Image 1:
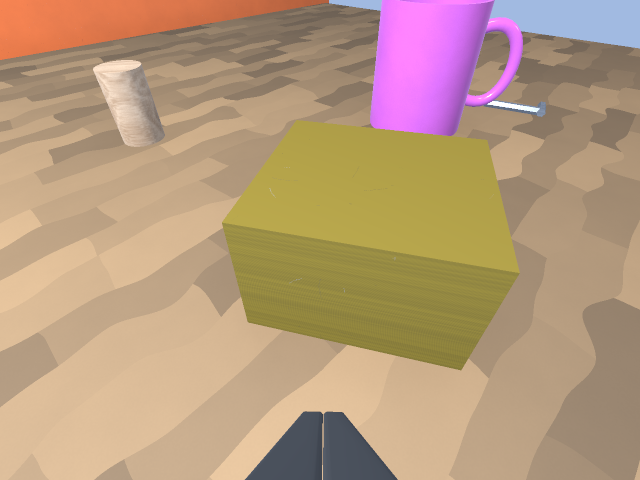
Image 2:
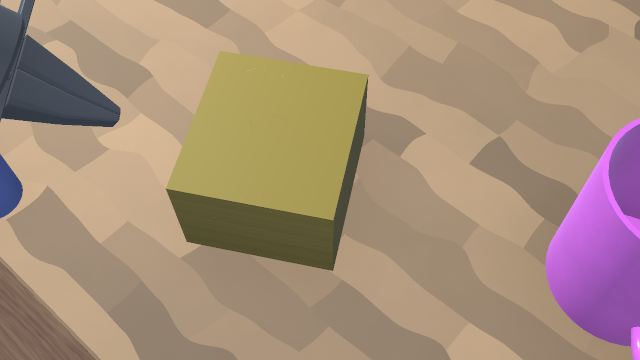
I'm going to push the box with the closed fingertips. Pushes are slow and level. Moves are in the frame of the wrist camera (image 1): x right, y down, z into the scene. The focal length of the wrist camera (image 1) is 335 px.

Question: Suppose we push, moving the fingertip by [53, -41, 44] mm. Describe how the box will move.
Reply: It slides, and turns counterclockwise by about 15° (seen from above).

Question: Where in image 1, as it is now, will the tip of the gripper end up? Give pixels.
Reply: [452, 261]

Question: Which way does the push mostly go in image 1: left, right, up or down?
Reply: up

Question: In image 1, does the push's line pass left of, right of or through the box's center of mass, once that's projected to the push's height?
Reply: Right of it
